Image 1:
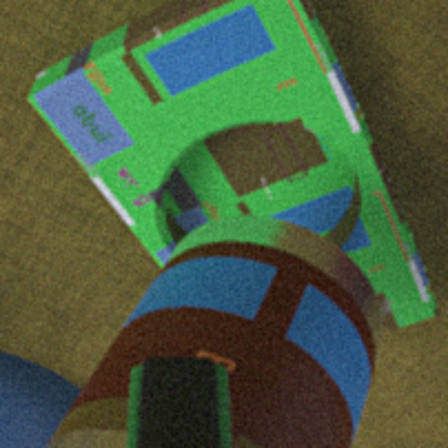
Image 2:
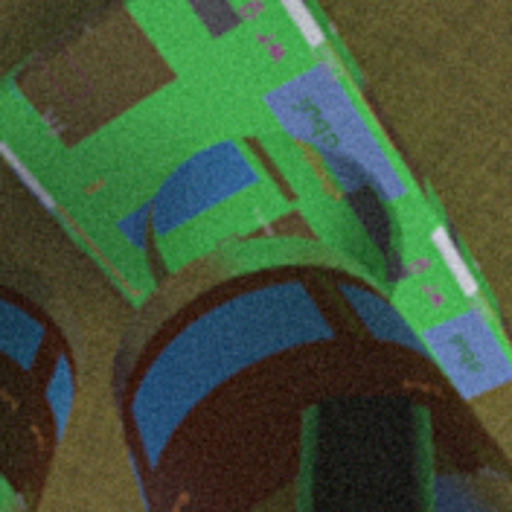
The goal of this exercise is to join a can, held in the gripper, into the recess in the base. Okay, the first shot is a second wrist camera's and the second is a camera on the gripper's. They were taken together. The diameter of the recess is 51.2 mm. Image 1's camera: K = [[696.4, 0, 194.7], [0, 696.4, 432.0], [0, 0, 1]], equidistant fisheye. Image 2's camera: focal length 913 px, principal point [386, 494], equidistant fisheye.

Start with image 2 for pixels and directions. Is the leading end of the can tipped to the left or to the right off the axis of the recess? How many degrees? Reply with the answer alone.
left, 21 degrees
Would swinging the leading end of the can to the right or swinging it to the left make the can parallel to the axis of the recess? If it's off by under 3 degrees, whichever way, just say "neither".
right
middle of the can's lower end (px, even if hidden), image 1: [274, 306]
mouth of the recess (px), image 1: [263, 212]
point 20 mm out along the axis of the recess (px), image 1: [269, 263]
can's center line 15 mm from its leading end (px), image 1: [252, 352]
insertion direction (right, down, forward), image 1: [0.00, -0.82, 0.58]
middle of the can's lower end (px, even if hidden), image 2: [252, 359]
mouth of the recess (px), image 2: [267, 254]
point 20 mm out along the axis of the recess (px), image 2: [259, 310]
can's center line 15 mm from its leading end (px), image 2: [279, 412]
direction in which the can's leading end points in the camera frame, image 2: [-0.39, -0.67, 0.63]
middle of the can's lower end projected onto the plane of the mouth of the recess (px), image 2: [266, 255]
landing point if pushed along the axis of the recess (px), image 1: [263, 212]
